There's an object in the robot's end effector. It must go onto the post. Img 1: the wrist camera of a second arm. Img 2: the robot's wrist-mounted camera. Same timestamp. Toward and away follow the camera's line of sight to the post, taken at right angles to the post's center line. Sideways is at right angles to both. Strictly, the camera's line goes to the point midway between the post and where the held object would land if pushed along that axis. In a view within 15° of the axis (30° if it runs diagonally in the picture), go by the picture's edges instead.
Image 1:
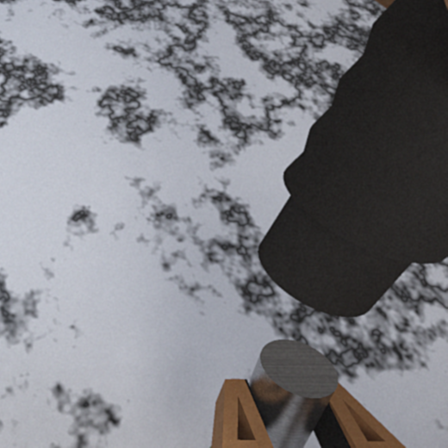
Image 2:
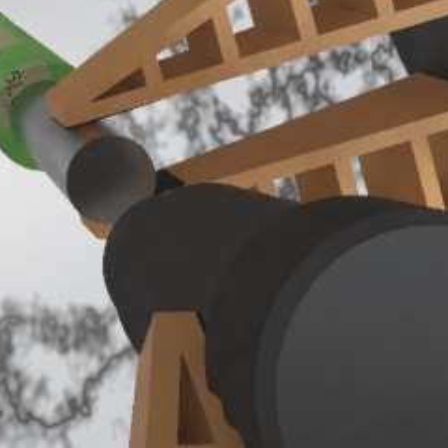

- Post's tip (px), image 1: (298, 367)
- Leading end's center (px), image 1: (313, 274)
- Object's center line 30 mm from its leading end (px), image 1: (425, 124)
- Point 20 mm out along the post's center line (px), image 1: (332, 294)
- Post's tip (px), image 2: (111, 180)
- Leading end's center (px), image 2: (172, 265)
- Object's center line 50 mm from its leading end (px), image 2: (351, 353)
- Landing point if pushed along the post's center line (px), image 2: (119, 210)
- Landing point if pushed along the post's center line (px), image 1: (273, 366)
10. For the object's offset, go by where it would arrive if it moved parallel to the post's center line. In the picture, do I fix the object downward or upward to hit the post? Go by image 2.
Fix it upward in the picture.
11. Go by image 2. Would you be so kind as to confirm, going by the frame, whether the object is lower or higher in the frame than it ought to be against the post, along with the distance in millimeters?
Lower, 4.9 mm
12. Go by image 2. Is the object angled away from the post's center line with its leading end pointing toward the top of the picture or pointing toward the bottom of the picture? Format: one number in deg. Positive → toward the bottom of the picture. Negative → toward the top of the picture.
11
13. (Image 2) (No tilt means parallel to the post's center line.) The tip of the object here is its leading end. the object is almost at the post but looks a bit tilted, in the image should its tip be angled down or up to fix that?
its tip should be angled up.
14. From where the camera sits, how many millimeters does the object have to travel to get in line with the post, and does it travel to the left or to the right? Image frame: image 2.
1.5 mm, to the left
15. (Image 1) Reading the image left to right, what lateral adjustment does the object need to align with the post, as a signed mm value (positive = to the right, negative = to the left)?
+4.1 mm
